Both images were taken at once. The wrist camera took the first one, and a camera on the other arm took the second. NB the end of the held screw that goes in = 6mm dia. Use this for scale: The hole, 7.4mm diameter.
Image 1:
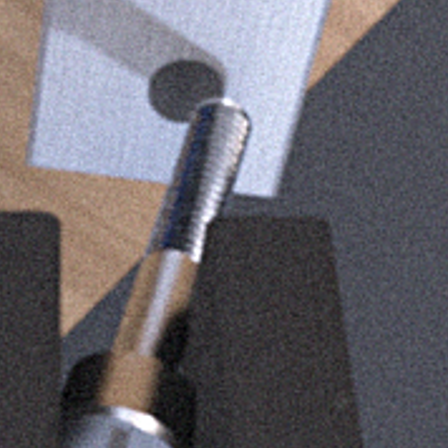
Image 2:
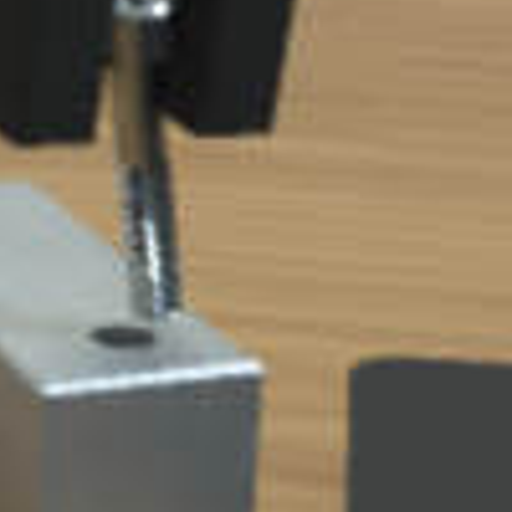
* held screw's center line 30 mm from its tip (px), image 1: [144, 364]
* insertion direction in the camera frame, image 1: [0.08, -0.73, 0.68]
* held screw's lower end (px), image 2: [157, 309]
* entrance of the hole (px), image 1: [185, 92]
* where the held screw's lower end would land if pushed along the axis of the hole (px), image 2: [156, 335]
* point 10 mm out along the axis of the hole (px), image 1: [184, 156]
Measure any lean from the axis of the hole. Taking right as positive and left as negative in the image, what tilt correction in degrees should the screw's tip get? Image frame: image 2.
-7°
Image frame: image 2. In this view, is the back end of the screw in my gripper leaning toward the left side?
Yes
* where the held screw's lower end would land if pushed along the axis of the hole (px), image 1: [221, 102]
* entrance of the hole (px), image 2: [123, 337]
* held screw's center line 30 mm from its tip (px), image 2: [133, 70]
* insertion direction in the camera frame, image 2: [0.00, 0.94, 0.35]
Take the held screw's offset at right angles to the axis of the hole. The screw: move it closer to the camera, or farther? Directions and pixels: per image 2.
Closer
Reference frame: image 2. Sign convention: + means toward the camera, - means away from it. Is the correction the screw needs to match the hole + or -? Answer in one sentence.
The correction is +.
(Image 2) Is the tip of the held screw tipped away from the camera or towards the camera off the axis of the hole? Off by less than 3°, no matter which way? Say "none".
away
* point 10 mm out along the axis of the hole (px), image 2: [127, 252]
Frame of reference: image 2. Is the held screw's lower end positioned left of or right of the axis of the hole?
right
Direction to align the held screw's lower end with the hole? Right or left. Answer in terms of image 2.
left
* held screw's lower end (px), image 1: [222, 121]
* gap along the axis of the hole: 0.003 m
